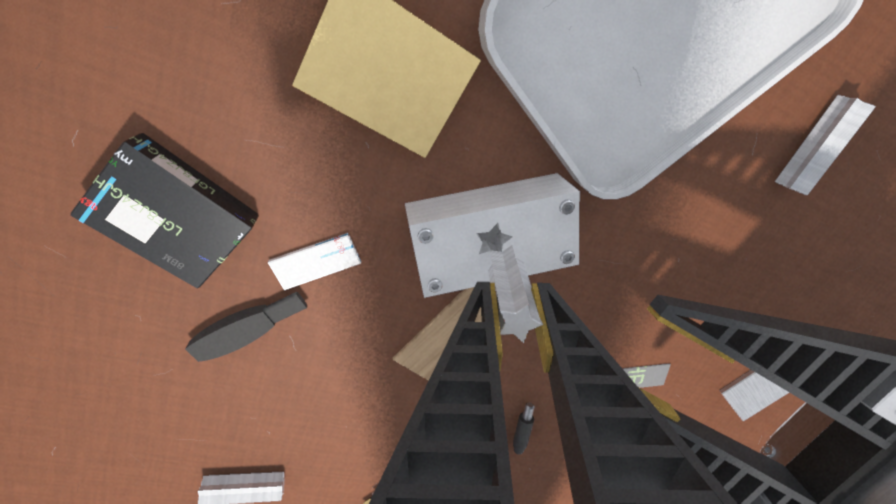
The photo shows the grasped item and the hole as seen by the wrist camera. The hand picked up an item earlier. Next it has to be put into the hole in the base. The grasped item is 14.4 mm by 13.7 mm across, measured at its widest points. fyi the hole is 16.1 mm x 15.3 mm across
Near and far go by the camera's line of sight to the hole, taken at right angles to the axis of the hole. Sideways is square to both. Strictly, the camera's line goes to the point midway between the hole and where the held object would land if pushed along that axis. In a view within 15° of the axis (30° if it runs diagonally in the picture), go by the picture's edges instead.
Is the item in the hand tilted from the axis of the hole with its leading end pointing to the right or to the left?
right
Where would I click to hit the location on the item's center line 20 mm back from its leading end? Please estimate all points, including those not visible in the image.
(510, 286)
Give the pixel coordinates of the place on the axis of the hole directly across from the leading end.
(499, 251)
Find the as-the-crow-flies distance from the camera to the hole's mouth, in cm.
18.0 cm
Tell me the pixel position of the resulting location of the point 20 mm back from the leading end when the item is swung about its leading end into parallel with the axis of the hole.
(519, 287)
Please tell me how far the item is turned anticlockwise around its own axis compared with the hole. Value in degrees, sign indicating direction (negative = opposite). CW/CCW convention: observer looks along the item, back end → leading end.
-11
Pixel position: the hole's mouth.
(493, 240)
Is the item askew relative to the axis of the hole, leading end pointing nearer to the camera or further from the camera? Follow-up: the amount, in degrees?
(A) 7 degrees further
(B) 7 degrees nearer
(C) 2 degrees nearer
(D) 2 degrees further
A
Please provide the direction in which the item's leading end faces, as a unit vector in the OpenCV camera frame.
[0.01, -0.43, 0.90]
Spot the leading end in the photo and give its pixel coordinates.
(504, 260)
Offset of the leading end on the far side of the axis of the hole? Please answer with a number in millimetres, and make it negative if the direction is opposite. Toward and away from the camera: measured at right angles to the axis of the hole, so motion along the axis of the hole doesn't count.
5
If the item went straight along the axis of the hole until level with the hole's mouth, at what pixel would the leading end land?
(497, 249)
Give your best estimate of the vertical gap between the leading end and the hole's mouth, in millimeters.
10 mm
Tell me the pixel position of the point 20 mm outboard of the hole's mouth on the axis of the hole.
(507, 264)
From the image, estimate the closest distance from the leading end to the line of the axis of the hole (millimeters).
5 mm
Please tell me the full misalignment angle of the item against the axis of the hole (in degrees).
10 degrees
